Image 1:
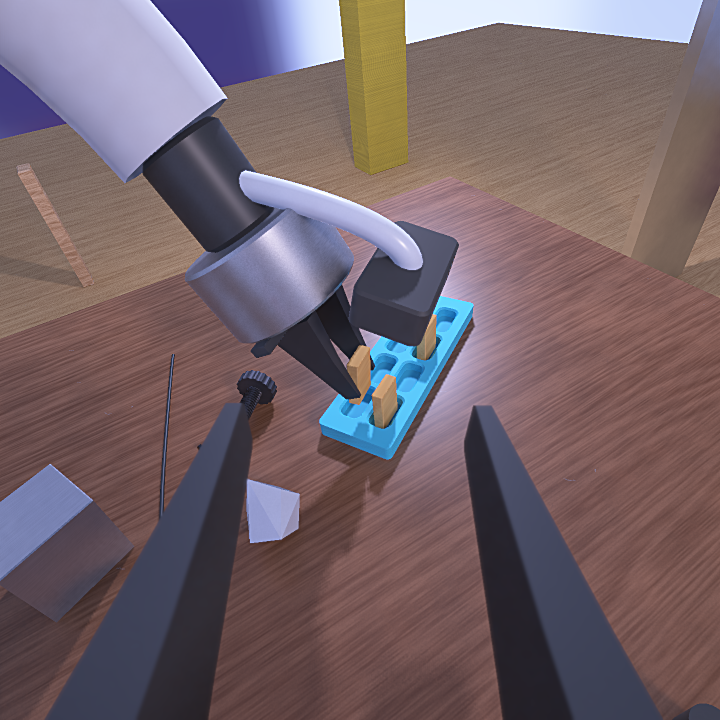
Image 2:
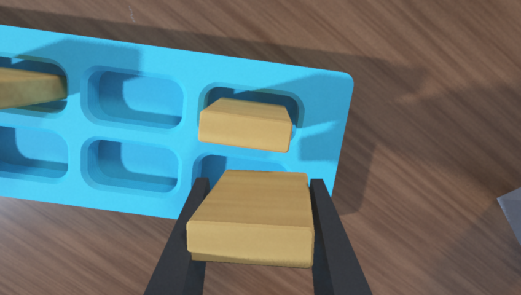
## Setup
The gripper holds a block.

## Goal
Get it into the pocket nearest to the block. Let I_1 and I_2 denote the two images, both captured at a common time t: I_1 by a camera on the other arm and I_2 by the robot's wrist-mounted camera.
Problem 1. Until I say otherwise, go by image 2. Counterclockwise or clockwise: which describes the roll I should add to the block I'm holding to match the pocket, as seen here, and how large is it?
Clockwise, 7°.
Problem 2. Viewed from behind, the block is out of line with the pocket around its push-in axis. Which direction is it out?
Counterclockwise
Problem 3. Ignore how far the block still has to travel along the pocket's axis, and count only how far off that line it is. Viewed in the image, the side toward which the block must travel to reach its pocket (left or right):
Left
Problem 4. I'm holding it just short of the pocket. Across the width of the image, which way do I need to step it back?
To the left.
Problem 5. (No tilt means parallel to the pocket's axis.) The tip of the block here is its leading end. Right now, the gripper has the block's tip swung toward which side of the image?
Right
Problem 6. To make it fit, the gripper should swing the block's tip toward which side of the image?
Left
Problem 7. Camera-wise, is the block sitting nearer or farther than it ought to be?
nearer
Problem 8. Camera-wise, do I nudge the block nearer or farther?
farther
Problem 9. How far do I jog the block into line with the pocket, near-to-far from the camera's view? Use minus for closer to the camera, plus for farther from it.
+7 mm
